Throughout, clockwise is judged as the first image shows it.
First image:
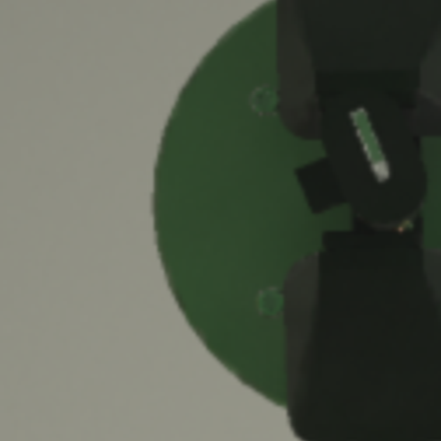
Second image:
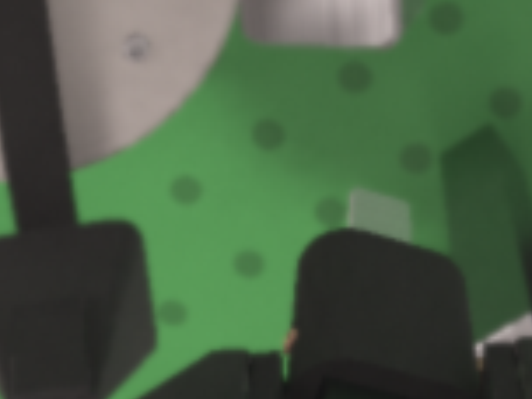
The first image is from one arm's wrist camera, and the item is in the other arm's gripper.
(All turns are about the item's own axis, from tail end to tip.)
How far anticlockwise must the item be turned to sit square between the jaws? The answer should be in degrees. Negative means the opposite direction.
-21
